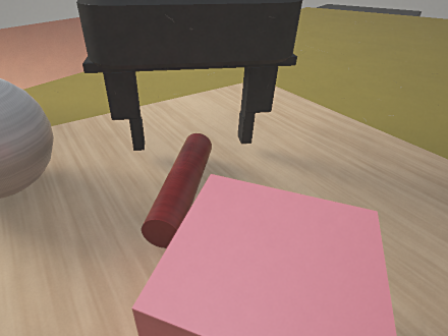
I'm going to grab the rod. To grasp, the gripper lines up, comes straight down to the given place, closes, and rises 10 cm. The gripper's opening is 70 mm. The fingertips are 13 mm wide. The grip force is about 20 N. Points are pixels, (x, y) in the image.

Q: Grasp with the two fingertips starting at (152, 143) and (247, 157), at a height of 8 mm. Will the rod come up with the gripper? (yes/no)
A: yes
